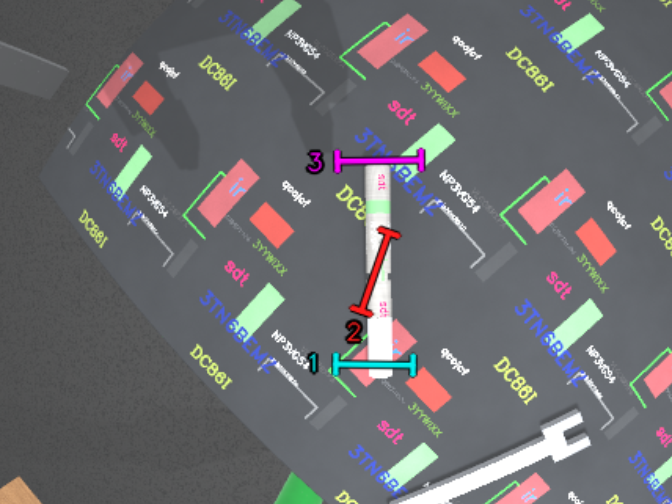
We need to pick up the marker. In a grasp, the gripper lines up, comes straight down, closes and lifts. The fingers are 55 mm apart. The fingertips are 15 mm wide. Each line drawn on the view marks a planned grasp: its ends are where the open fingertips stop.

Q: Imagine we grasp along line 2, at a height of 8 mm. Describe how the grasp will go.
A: A finger hits the marker on the way in.
